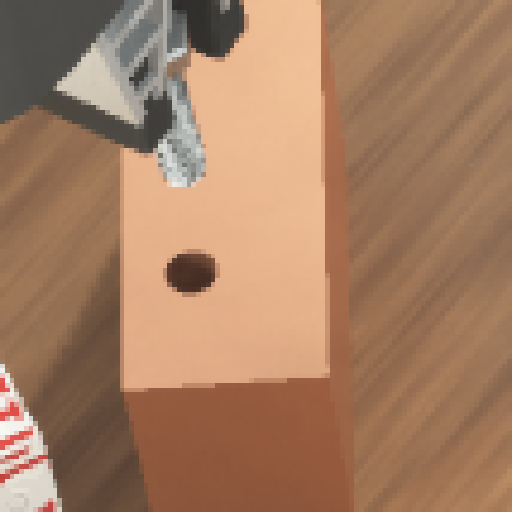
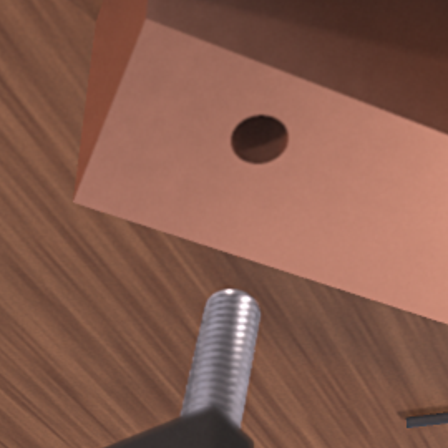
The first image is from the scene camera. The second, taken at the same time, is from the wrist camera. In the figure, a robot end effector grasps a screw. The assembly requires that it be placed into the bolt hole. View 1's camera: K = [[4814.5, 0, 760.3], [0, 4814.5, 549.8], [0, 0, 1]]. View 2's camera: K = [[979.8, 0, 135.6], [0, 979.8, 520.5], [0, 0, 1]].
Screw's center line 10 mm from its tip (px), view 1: (173, 130)
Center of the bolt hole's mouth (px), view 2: (259, 140)

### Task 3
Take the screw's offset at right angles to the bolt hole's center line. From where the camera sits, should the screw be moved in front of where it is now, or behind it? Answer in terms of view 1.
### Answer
behind
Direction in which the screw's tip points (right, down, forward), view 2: [0.19, -0.80, 0.56]
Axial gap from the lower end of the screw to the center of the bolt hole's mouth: 26.1 mm

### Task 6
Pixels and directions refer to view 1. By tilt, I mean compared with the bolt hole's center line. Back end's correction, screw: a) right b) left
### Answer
a
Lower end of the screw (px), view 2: (233, 309)
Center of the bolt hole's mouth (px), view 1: (191, 272)
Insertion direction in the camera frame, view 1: [0.02, 0.53, 0.85]
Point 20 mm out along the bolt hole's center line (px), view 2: (261, 260)
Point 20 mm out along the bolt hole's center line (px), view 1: (173, 181)

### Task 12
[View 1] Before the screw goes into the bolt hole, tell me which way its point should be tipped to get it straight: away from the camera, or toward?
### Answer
Toward
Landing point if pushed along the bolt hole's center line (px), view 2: (233, 147)
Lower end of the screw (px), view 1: (183, 167)
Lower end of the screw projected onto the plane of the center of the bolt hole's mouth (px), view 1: (207, 286)
